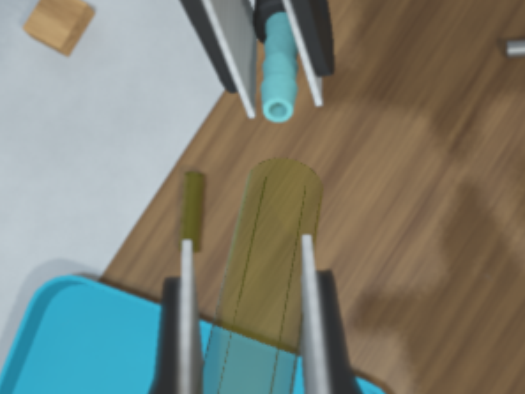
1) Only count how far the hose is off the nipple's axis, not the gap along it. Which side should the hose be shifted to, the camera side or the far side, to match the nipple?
The camera side, 3.1 mm.
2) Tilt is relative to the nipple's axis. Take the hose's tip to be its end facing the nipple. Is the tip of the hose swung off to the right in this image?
Yes.
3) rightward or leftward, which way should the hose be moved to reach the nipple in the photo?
leftward
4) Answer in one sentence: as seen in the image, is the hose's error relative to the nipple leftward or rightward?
Its error is rightward.
